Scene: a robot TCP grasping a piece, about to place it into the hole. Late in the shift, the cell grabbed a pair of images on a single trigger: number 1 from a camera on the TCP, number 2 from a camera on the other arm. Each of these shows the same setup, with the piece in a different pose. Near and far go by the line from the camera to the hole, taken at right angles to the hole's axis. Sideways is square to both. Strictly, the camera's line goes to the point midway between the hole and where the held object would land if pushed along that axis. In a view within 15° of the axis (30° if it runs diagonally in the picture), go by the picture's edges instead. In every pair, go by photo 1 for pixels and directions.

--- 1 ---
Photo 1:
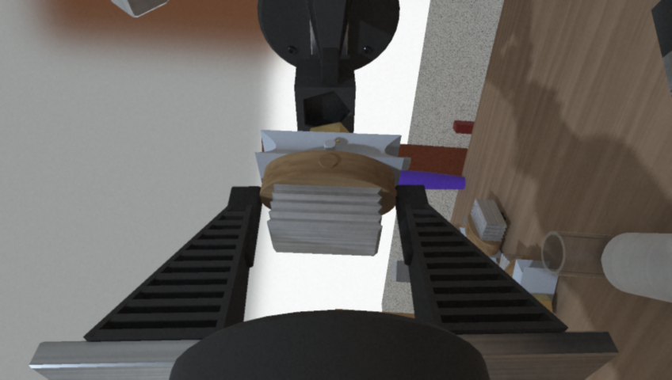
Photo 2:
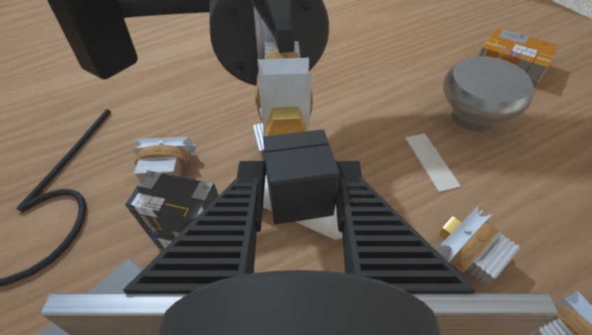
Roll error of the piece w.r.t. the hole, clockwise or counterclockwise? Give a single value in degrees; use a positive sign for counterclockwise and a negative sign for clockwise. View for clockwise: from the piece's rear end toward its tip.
0
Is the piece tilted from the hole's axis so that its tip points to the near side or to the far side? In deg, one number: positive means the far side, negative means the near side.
-6
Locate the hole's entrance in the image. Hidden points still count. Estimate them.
(325, 112)

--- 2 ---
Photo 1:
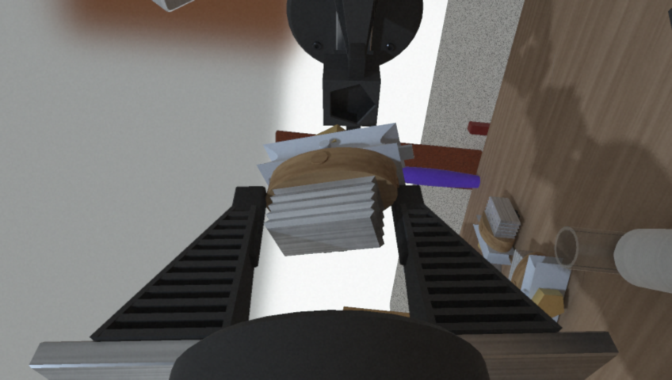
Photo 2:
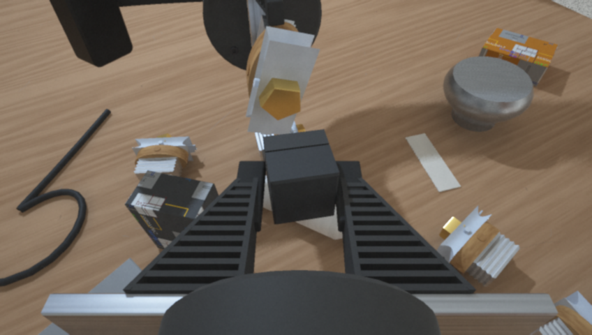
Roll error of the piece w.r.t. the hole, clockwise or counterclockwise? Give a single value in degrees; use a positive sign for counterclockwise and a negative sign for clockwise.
16
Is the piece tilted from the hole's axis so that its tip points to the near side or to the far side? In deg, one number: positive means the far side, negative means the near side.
0
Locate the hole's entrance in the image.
(350, 105)

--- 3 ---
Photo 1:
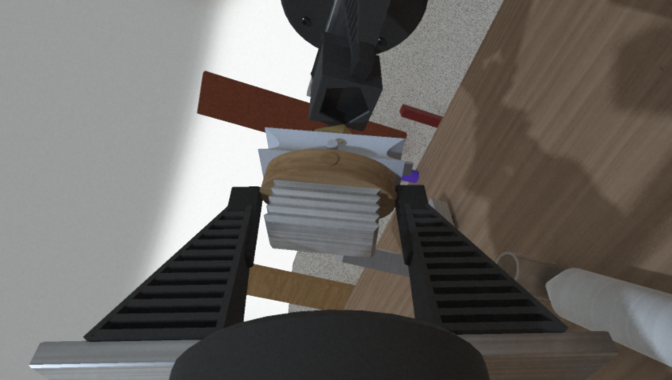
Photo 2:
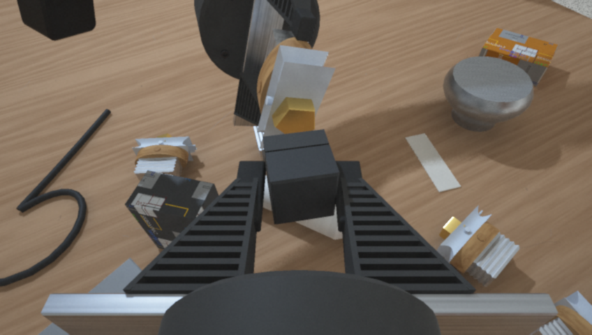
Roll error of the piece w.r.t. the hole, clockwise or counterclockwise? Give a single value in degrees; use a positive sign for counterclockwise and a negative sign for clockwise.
15
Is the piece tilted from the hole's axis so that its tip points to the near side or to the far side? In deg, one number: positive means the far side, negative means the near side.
3
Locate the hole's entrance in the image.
(344, 105)

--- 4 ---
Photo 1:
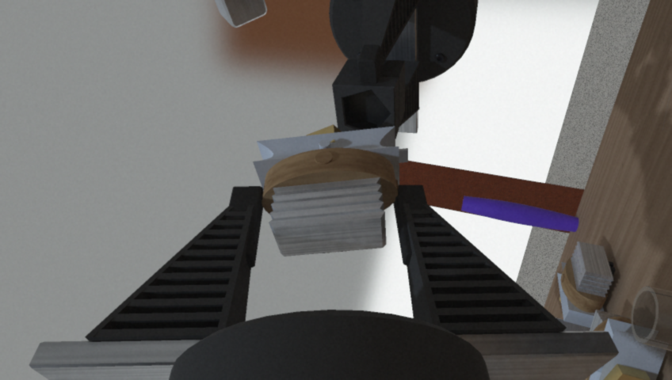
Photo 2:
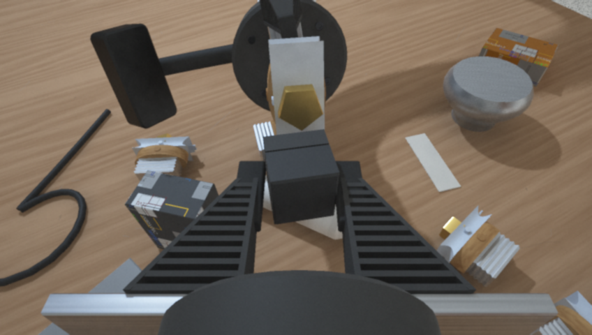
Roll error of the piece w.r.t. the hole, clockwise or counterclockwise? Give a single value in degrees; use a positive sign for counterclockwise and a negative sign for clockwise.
0
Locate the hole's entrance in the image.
(364, 113)

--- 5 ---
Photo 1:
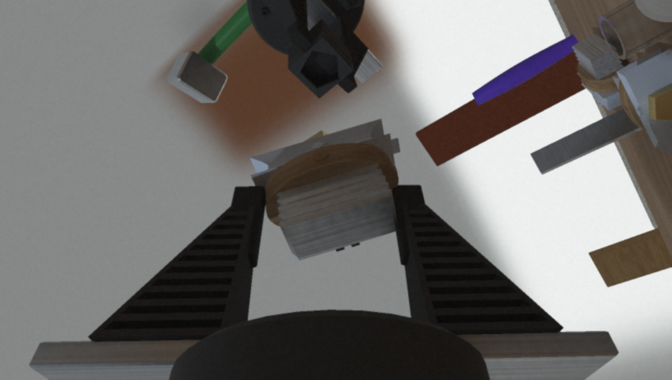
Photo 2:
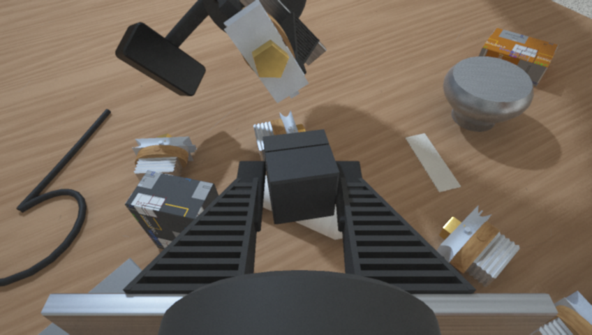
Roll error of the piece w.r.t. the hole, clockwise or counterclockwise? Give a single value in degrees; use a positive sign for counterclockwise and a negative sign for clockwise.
-28
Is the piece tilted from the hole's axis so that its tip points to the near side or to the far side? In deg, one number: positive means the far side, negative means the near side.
5
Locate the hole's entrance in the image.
(321, 69)

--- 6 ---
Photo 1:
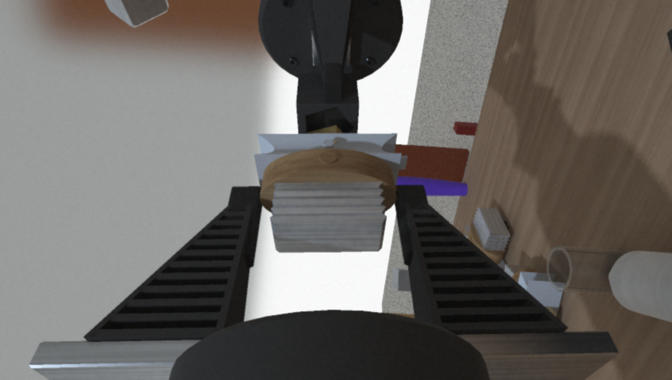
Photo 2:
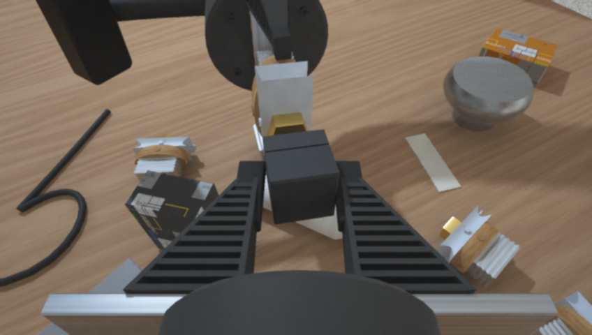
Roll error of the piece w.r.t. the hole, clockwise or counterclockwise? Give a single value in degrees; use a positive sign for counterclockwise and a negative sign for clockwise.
0
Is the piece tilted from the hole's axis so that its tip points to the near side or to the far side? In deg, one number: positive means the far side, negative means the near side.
0
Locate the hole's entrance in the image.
(327, 128)
